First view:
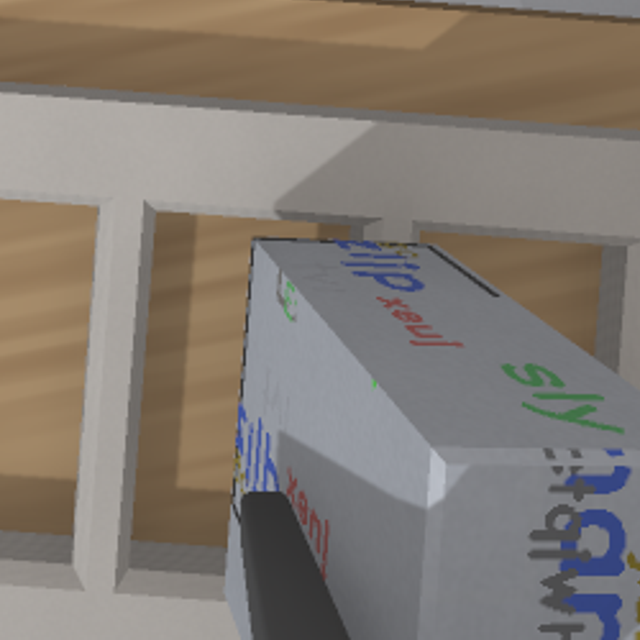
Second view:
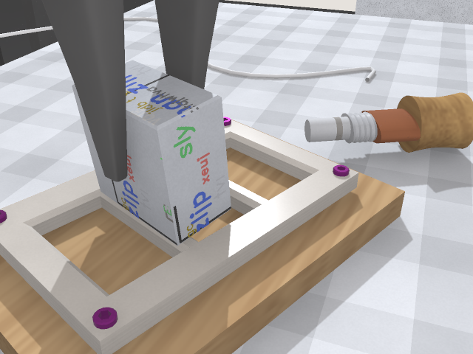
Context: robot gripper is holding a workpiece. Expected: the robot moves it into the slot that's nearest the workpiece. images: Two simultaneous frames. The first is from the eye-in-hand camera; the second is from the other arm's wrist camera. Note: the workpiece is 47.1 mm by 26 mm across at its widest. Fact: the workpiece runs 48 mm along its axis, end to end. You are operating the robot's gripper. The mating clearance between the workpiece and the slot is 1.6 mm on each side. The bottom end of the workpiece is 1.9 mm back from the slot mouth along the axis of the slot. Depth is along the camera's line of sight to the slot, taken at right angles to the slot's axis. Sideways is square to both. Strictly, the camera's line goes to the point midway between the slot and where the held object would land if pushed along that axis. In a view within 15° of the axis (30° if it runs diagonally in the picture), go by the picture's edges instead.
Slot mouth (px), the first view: (249, 405)
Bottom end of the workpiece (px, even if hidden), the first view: (329, 412)
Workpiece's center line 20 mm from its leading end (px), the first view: (400, 513)
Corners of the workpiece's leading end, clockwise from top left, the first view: (255, 240), (426, 247), (401, 580), (229, 581)
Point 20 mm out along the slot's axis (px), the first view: (284, 506)
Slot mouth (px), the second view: (183, 194)
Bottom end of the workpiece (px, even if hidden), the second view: (164, 201)
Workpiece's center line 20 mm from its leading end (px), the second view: (156, 158)
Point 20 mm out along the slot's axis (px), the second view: (180, 149)
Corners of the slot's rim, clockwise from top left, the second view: (115, 184), (171, 160), (254, 204), (198, 237)
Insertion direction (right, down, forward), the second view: [0.00, 0.86, 0.51]
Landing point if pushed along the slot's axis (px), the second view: (164, 205)
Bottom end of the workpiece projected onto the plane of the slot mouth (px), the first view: (325, 403)

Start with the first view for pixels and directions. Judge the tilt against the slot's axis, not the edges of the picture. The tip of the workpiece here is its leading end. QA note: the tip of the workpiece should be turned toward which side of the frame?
Right

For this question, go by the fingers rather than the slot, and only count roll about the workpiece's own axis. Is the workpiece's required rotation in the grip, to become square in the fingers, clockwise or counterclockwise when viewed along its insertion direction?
Counterclockwise

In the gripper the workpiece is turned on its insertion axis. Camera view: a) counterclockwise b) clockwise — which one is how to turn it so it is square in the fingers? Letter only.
a

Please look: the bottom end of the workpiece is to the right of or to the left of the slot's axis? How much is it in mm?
Right, 10 mm

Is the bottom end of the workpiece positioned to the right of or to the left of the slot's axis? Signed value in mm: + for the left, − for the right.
-10

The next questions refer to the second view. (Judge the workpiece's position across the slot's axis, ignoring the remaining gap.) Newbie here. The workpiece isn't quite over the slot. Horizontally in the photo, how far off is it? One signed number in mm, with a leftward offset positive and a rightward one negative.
+8 mm

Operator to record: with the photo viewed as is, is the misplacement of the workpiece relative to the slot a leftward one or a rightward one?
Leftward

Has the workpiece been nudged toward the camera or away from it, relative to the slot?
Toward it
